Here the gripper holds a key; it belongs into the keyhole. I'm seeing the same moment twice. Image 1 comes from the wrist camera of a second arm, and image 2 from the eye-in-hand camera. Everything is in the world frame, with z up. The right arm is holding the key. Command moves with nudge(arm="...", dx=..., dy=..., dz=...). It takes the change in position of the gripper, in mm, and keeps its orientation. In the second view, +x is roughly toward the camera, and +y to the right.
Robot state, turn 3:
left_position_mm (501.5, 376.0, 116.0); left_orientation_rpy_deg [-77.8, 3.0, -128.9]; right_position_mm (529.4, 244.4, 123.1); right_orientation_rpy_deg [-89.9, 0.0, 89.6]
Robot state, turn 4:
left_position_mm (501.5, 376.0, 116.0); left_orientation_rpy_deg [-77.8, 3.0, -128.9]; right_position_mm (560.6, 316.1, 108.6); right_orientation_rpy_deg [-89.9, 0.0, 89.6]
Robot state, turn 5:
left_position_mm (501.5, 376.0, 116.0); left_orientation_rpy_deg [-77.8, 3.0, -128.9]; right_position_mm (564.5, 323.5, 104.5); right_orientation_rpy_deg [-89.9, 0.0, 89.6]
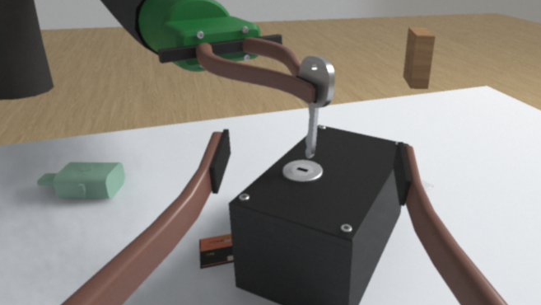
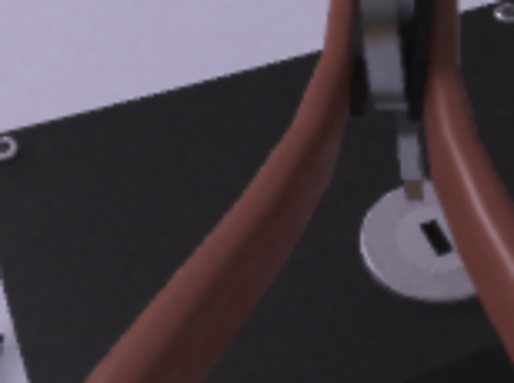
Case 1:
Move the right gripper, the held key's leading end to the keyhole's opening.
nudge(arm="right", dx=1.4, dy=3.5, dz=-7.5)

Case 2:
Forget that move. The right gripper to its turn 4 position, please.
nudge(arm="right", dx=-3.9, dy=-7.4, dz=4.1)
